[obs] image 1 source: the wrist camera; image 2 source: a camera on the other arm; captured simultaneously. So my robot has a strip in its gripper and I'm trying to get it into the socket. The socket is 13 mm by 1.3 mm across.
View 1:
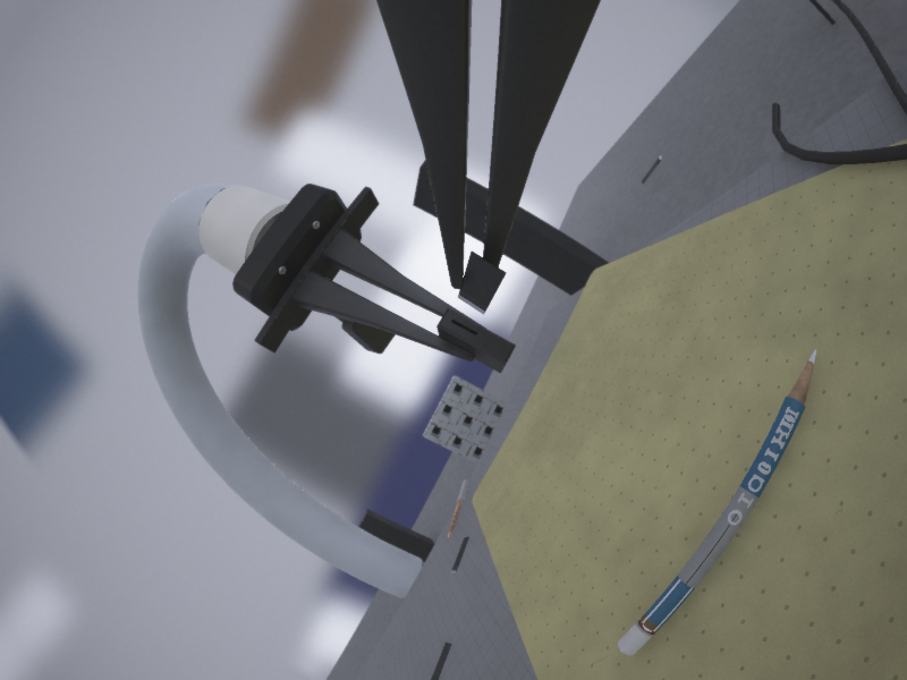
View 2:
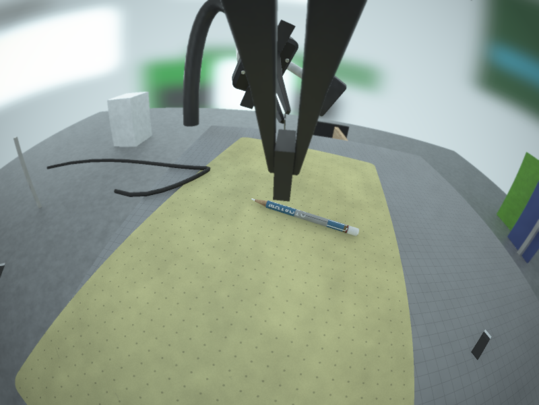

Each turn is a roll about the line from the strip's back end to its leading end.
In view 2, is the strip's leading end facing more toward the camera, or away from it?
toward

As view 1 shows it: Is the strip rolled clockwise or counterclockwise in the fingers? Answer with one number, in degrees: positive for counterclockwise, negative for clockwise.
-27

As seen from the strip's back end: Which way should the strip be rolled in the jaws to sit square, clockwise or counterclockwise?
counterclockwise

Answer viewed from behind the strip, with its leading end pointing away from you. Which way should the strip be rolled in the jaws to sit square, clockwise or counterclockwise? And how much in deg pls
counterclockwise, 27°
